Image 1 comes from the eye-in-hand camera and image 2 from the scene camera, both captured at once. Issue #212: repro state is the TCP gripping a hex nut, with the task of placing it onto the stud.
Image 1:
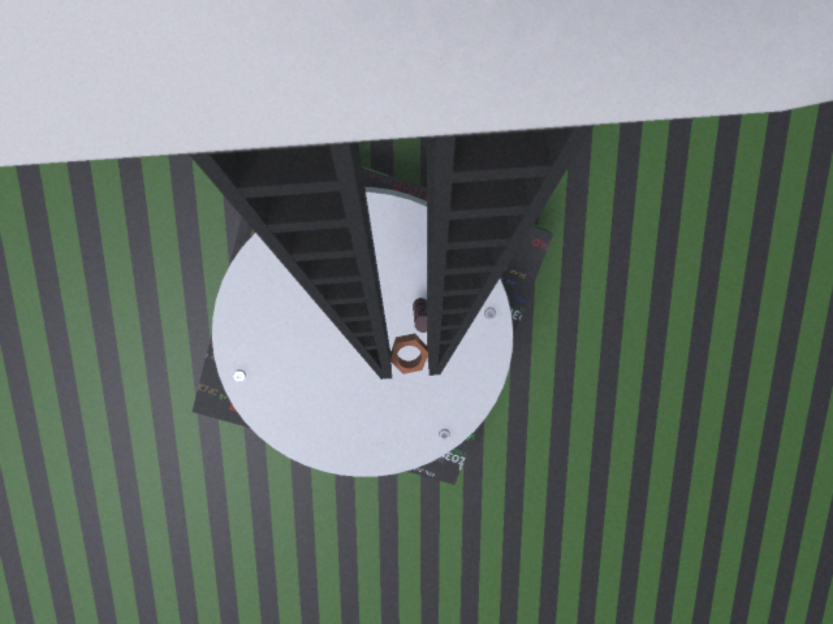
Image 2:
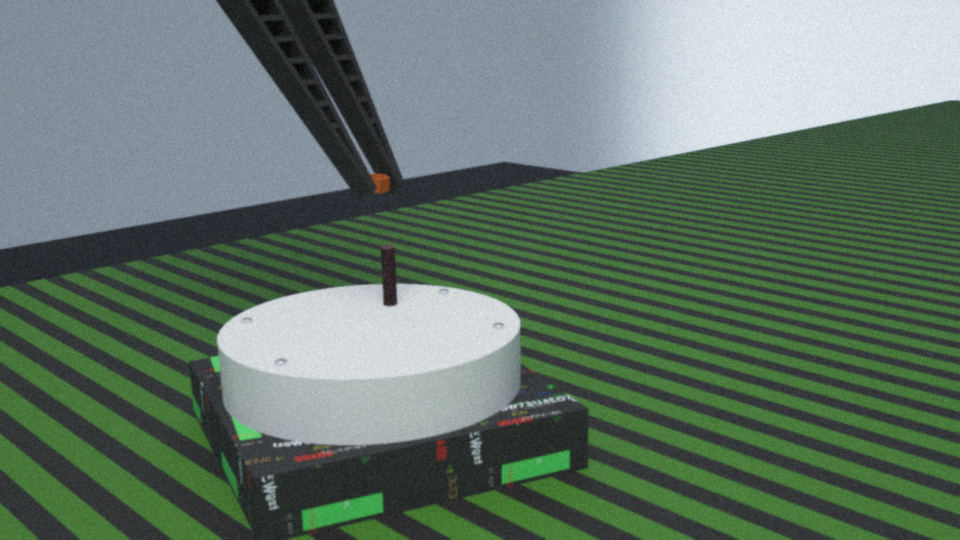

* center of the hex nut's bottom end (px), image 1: (408, 349)
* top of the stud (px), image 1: (423, 324)
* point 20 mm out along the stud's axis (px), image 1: (426, 344)
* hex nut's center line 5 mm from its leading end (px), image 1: (409, 357)
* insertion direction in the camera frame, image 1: [-0.03, -0.27, 0.96]
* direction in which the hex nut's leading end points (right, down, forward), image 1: [-0.04, -0.35, 0.93]
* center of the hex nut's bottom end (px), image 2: (374, 190)
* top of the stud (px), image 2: (387, 246)
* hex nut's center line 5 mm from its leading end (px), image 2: (375, 177)
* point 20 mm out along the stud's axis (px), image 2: (385, 195)
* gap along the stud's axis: 22.9 mm
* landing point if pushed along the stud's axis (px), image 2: (377, 249)
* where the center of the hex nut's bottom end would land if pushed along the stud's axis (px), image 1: (407, 326)
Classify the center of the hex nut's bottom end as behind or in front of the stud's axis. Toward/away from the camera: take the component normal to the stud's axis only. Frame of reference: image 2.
in front
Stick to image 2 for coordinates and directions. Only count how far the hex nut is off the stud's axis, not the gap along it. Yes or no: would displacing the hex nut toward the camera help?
No
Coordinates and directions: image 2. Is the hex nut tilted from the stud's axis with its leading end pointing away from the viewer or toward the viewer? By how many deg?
3° away
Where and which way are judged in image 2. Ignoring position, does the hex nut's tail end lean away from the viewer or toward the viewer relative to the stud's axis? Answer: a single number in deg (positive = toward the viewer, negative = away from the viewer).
+3
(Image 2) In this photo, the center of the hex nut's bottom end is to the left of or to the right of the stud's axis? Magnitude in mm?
3.8 mm left
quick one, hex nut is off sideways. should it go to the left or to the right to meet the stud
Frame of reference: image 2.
to the right
